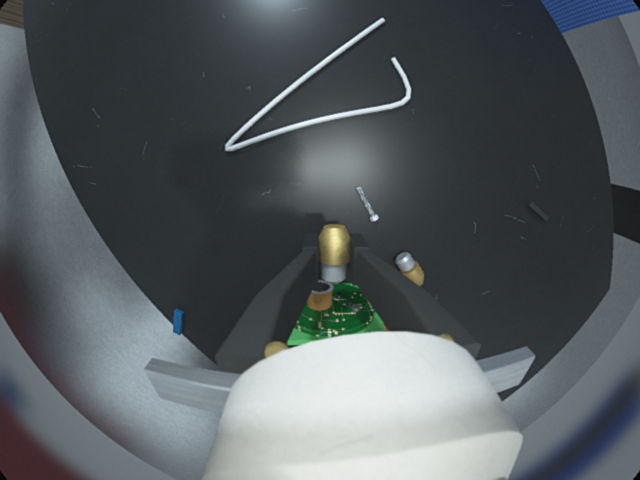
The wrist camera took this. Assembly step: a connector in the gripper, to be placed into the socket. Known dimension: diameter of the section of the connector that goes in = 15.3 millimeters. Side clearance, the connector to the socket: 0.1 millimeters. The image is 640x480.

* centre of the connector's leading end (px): x=333, y=280
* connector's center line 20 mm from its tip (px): x=334, y=250
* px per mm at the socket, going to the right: 1.3
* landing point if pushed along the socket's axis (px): x=332, y=302
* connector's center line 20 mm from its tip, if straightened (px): x=334, y=250
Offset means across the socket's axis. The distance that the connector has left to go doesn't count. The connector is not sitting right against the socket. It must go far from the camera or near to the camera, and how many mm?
Far from the camera, by 22.8 mm.
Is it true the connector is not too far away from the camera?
Yes
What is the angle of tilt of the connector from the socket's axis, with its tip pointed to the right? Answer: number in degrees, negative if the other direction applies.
0
